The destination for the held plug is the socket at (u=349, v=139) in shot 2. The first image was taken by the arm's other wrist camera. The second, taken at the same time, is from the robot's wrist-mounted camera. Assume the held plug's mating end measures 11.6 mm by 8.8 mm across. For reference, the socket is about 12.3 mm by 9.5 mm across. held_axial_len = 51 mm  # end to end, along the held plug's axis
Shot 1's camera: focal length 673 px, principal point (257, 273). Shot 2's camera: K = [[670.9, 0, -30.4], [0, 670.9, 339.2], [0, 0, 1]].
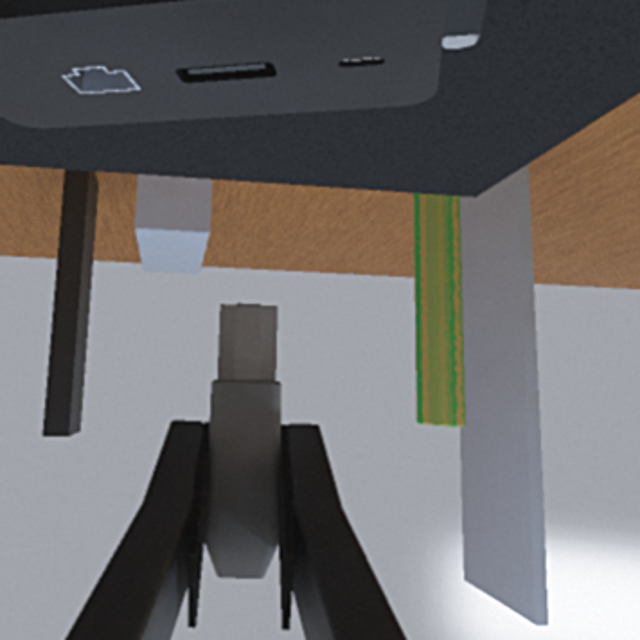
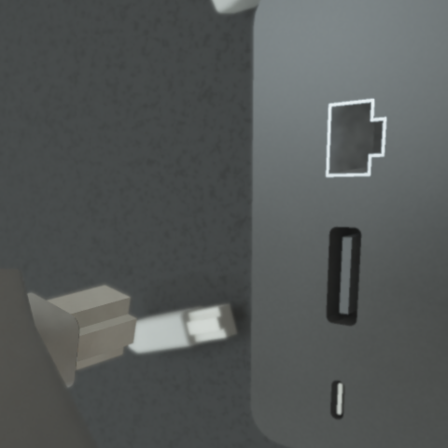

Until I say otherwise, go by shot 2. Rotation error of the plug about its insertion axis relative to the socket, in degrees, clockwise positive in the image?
+13.1
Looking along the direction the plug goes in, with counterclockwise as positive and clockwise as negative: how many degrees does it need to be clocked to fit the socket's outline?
13.1°
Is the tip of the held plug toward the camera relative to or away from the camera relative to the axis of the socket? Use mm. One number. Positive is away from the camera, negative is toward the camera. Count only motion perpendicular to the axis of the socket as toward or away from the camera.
+24.1
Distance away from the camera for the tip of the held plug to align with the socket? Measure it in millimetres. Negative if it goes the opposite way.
-24.1
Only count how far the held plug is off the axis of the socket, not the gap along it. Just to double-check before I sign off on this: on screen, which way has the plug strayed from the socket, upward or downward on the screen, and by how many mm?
Downward, 22.2 mm
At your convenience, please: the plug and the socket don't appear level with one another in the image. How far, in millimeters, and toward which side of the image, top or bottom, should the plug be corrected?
Toward the top, 22.2 mm
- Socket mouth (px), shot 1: (101, 82)
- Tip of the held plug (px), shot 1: (248, 306)
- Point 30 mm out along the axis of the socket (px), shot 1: (90, 228)
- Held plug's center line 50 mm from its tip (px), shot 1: (240, 565)
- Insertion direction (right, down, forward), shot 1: [0.03, -0.98, 0.18]
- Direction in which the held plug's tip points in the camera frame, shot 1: [0.03, -0.98, 0.18]
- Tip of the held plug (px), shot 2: (114, 319)
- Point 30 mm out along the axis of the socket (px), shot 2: (244, 156)
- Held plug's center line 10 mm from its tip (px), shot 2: (73, 331)
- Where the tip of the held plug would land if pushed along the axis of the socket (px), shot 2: (259, 276)
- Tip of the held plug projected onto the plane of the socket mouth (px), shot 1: (255, 111)
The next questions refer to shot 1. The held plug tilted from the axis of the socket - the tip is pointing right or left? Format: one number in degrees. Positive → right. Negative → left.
0.0
